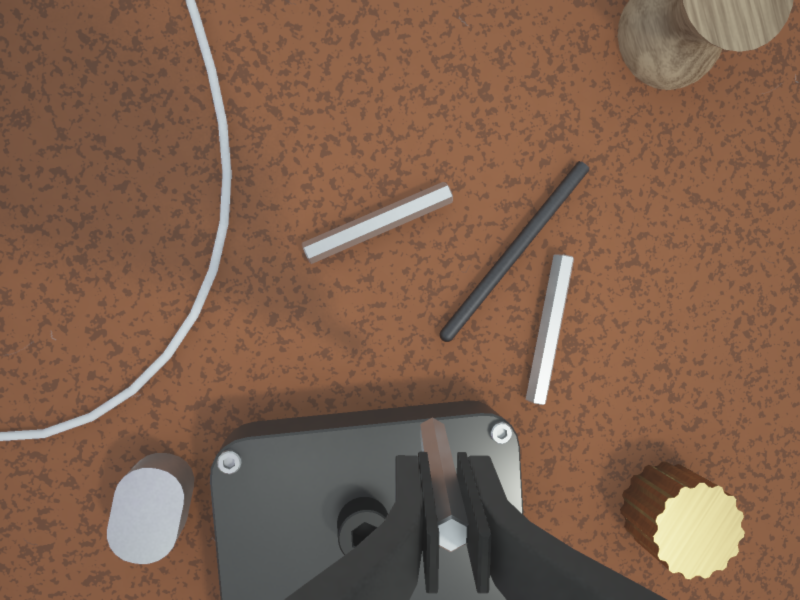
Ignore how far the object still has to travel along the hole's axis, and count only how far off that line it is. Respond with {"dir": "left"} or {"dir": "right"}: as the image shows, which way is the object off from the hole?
{"dir": "right"}

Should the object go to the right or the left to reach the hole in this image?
The left

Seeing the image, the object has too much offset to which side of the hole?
The right

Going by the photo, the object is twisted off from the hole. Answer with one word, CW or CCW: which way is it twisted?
CW

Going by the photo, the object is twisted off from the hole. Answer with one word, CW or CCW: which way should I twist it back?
CCW

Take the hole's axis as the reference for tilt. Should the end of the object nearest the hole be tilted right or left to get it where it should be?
left

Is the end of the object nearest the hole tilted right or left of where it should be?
right

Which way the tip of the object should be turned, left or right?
It should be turned to the left.

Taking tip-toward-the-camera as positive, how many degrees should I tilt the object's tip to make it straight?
-3 degrees

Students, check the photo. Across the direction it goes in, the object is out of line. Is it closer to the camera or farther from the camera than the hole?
Closer

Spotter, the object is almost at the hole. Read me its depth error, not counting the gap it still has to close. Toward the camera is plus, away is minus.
+22.7 mm

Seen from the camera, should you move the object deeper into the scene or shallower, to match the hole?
Deeper
